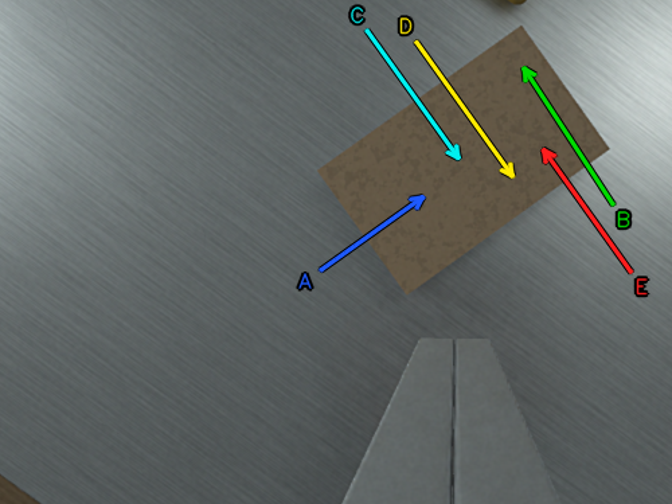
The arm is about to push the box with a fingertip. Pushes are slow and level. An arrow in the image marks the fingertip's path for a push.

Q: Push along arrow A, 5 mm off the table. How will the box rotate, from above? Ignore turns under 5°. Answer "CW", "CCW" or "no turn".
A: no turn
